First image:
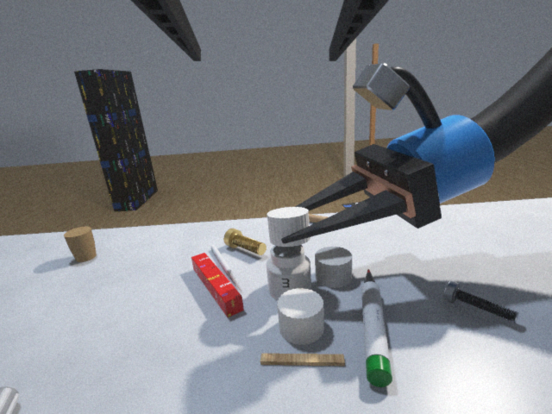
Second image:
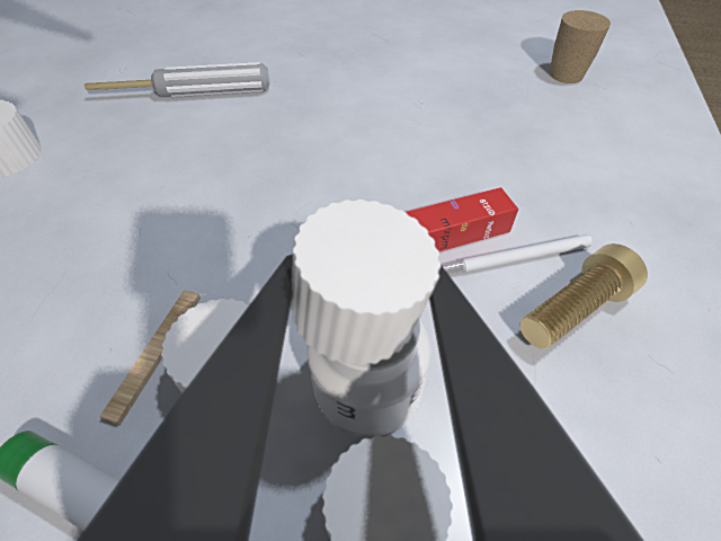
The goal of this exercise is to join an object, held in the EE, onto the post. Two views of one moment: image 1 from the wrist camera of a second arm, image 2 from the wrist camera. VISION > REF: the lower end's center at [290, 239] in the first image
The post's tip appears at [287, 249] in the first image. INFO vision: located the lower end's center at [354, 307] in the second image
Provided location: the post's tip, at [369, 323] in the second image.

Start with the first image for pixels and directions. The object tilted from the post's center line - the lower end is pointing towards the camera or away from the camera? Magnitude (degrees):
towards, 8 degrees
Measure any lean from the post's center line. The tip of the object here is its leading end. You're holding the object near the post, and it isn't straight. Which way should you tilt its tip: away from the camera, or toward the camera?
away
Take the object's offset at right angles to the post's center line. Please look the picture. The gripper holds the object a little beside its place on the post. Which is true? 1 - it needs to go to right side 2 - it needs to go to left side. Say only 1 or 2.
2
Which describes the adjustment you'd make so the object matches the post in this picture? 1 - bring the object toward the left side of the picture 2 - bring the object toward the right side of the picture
1
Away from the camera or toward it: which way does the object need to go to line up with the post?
away
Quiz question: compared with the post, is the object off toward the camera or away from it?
Toward it
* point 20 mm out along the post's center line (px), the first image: [285, 231]
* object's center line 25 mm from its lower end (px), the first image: [287, 214]
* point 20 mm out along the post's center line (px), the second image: [370, 287]
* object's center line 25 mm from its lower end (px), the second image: [366, 256]
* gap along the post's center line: 13.1 mm
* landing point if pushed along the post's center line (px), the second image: [354, 329]
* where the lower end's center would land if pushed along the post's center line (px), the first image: [290, 251]
